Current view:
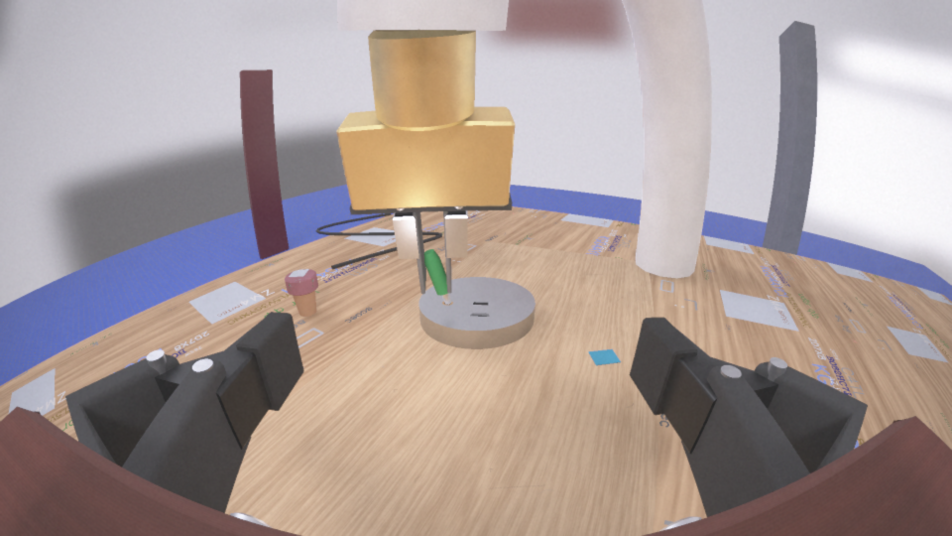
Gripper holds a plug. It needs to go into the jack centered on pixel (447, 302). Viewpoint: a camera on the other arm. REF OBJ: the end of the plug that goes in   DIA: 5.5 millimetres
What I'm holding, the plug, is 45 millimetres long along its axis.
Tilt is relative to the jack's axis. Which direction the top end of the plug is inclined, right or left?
It is inclined to the left.
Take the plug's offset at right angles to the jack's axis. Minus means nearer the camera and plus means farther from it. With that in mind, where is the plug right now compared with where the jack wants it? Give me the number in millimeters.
-18.1 mm
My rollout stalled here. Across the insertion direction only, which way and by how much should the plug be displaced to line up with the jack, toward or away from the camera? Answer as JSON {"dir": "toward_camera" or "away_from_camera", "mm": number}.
{"dir": "away_from_camera", "mm": 18.1}
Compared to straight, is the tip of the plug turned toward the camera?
No
